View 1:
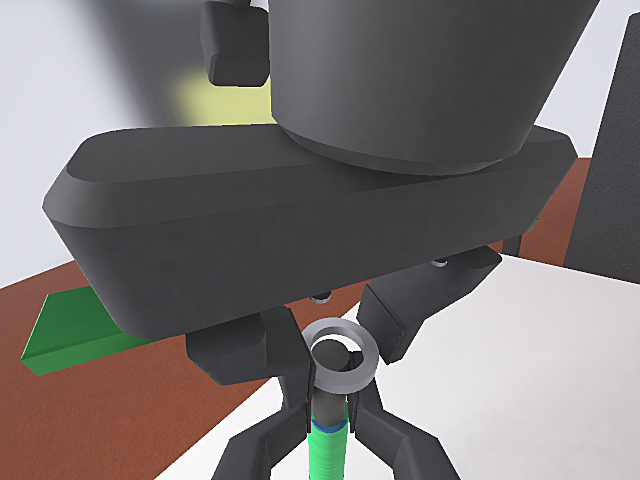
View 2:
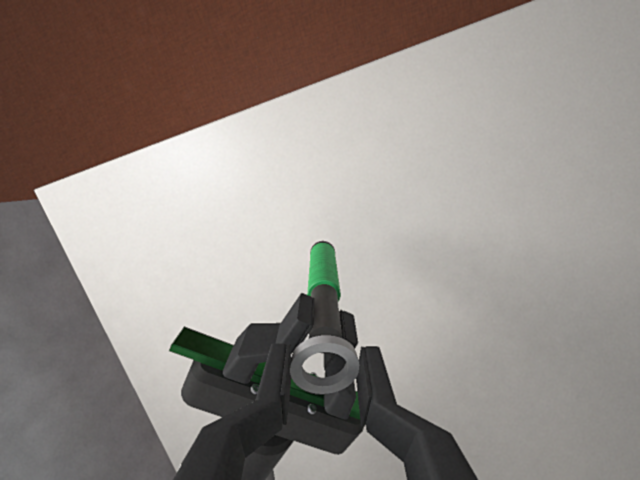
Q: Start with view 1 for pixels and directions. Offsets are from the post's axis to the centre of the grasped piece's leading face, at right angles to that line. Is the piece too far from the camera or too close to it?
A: Too close to the camera, by 6 mm.

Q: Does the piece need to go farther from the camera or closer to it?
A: Farther from the camera, by 6 mm.

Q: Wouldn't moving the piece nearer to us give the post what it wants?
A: No

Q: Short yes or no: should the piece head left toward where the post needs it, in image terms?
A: Yes

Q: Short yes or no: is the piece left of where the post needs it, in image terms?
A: No

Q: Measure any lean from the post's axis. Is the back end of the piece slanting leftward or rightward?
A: It slants rightward.

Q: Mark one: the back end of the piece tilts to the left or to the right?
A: right
